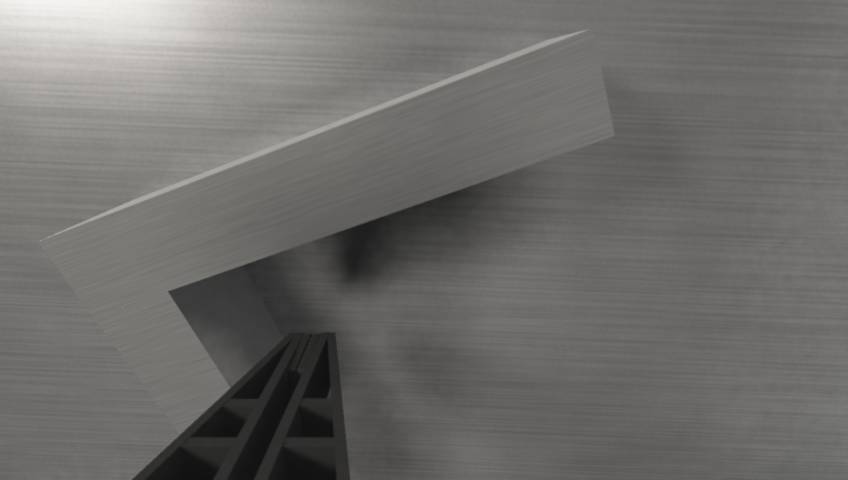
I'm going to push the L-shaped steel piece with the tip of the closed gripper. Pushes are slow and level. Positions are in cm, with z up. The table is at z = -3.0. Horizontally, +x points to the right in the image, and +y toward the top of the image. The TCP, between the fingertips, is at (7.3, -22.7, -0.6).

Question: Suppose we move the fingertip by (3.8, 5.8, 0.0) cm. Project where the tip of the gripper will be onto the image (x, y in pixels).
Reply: (473, 120)

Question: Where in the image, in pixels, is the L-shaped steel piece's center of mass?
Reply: (289, 258)

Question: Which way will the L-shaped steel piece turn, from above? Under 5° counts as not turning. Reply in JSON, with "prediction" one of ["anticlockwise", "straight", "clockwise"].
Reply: {"prediction": "anticlockwise"}

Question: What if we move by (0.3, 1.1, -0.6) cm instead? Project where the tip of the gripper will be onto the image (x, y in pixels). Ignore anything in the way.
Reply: (329, 306)

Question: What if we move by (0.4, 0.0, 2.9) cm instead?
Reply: (296, 447)

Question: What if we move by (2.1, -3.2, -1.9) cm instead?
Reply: (403, 399)

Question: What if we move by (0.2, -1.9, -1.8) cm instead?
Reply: (342, 369)

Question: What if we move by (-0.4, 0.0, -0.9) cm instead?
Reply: (310, 332)

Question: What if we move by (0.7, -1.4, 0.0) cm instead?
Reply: (347, 397)
